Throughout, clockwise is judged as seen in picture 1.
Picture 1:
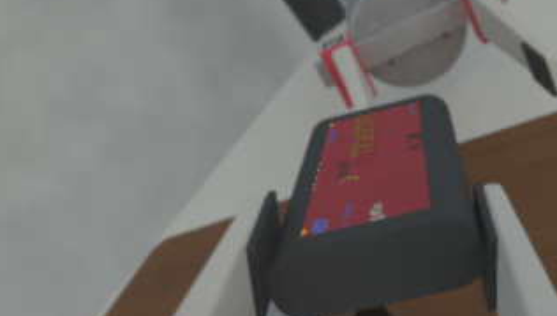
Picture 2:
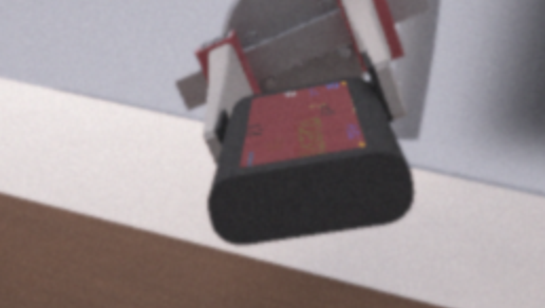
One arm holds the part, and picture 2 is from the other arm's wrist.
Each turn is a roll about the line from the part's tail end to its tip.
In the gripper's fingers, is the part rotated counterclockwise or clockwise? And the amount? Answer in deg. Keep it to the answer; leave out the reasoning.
counterclockwise, 12°
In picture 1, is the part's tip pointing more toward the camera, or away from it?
away
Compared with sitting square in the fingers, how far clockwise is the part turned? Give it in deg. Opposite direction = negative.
-12
